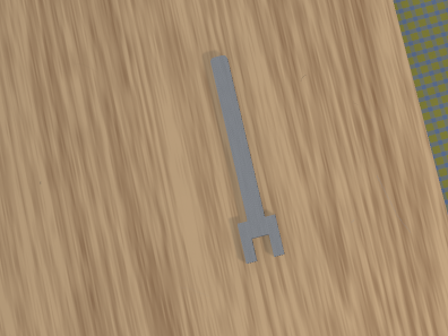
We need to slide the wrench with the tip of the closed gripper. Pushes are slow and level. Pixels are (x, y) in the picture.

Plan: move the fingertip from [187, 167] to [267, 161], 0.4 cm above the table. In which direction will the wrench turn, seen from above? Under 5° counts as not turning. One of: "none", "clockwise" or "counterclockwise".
clockwise
